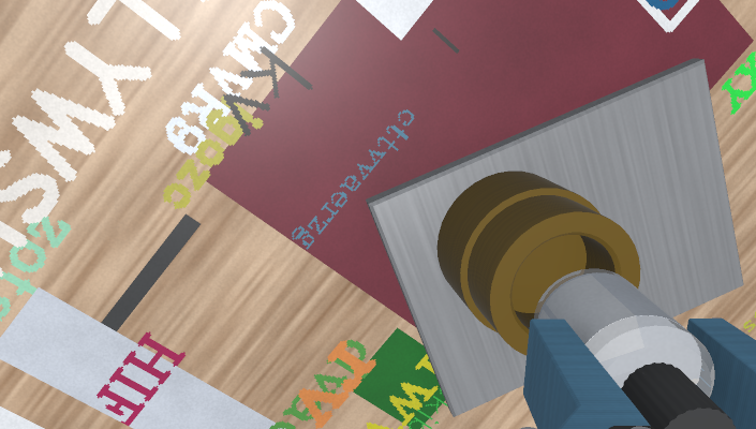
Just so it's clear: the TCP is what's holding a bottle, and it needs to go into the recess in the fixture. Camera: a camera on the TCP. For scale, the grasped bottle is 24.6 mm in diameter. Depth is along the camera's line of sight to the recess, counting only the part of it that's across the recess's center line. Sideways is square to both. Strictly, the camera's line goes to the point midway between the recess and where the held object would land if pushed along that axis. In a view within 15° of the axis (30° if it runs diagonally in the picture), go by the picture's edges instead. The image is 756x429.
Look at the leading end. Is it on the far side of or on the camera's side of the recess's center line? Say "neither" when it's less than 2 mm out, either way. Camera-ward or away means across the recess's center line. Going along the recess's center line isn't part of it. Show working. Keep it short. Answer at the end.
Leading end at [583, 313], recess at [566, 288]
Gap along the axis ≈ 10.1 mm
Pushed straight in, it lands at [559, 293]
Its miss has a component of 2.5 px towards the camera
Scale that way ≈ 3.31 px/mm
Offset = 2.5 / 3.31 = 0.8 mm
So: neither

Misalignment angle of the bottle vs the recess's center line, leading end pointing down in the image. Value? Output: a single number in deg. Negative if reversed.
-5

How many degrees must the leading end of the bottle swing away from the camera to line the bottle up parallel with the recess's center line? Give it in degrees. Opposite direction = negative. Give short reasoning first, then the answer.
If it were straight, the bottle would be seen about 44° from end-on
It's seen about 37° from end-on
Its back end leans 44 - 37 = 7° towards the camera, so its leading end points away from the camera
So: -7

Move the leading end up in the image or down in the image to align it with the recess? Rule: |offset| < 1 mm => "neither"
up

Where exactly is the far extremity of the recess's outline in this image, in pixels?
[601, 317]

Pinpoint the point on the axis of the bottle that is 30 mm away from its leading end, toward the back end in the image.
[659, 398]

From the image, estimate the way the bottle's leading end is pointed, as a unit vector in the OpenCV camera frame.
[0.00, -0.25, 0.97]

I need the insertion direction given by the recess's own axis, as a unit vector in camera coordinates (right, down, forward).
[-0.15, -0.24, 0.96]

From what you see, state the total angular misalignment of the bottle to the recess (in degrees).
9°
